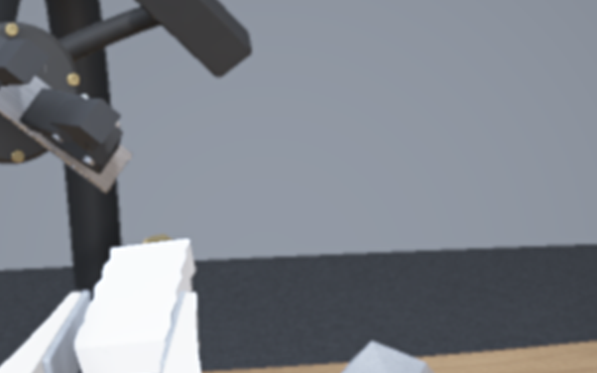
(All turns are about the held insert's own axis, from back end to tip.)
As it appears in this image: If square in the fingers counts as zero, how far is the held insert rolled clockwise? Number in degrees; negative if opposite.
-7

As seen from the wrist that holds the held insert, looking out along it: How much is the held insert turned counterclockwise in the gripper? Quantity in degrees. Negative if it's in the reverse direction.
7
